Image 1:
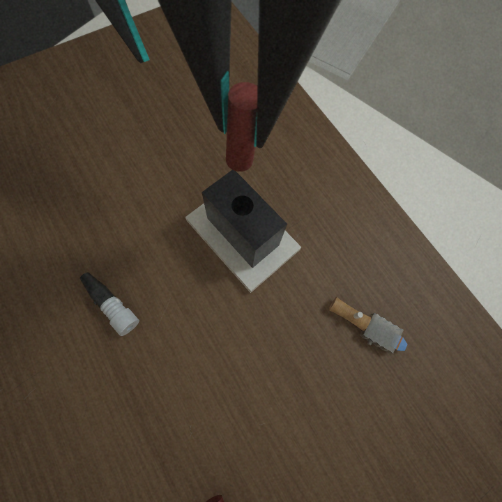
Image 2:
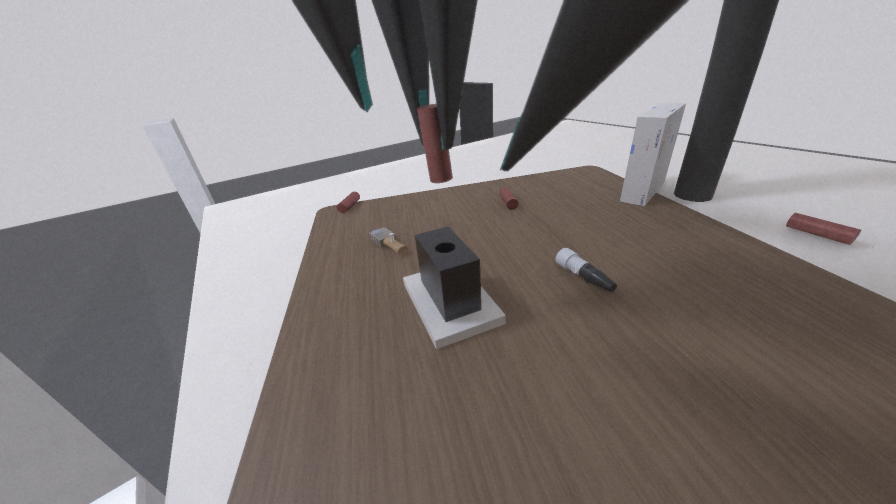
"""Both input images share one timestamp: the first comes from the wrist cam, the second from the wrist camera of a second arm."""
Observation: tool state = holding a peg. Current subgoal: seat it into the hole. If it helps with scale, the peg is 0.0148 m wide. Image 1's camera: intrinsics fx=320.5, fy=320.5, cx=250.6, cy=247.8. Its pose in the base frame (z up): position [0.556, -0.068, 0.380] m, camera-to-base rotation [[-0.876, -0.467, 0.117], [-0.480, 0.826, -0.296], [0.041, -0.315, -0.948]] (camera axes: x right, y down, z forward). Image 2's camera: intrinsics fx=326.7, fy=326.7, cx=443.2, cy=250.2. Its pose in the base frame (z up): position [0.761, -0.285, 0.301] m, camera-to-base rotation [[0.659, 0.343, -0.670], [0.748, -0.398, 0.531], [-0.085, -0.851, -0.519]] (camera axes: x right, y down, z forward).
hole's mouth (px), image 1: x=242, y=205
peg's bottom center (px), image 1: x=239, y=159
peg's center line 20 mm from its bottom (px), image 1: x=242, y=134
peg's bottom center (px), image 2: x=441, y=178
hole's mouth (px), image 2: x=445, y=247
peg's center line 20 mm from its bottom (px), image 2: x=436, y=147
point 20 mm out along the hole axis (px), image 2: x=442, y=223
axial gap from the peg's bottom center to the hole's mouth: 52.7 mm
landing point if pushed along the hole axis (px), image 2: x=447, y=248
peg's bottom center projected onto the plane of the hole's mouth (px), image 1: x=238, y=203

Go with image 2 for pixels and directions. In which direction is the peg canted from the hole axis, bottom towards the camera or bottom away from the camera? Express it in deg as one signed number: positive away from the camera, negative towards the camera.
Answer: 1

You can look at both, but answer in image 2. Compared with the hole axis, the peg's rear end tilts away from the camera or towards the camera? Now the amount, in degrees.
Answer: 1 deg towards

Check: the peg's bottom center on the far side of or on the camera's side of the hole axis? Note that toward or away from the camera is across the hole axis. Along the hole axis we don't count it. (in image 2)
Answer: camera's side

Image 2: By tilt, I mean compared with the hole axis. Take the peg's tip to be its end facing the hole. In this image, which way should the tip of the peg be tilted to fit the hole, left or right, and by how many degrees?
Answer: Left, 4 degrees

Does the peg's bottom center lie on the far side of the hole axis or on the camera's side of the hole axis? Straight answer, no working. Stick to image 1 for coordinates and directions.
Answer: far side

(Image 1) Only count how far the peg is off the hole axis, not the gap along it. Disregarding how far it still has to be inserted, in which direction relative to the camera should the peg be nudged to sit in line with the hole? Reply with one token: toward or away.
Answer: toward

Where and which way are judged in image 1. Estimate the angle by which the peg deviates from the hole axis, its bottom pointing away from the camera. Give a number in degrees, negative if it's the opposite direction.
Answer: -2

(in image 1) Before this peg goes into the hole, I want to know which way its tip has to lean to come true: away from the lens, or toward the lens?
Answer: Away from the lens
